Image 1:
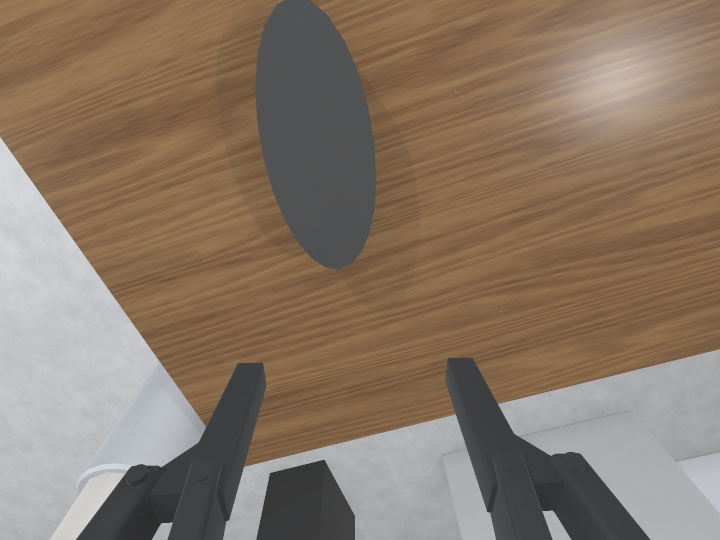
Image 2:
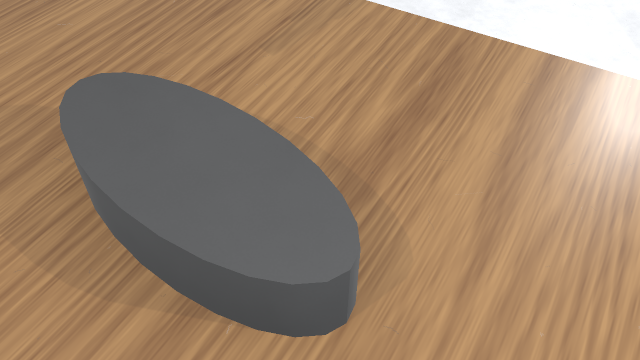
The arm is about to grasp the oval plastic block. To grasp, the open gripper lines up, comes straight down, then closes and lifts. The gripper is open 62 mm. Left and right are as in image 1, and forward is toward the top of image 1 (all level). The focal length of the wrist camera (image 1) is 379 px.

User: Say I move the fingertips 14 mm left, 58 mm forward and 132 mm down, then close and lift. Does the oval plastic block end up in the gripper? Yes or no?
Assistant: No

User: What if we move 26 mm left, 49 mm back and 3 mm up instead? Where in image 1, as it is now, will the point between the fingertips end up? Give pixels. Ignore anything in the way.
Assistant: (289, 477)

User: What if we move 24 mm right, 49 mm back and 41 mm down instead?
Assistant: (403, 391)

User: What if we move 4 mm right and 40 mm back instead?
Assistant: (365, 453)

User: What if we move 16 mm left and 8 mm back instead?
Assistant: (309, 390)
